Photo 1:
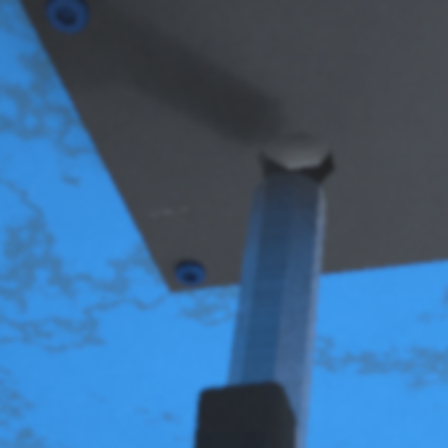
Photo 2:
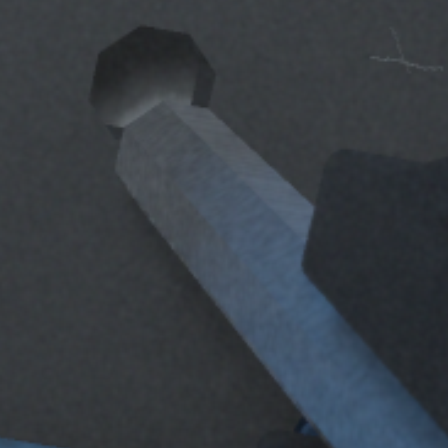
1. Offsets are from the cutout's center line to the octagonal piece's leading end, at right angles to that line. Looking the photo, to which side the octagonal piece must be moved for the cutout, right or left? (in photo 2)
Right
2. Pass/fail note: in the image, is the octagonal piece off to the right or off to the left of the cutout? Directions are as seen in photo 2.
Off to the left
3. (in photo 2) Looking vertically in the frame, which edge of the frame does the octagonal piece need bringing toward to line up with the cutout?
The top edge
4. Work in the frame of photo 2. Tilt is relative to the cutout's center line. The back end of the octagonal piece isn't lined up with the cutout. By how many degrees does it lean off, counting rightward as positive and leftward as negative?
+2°
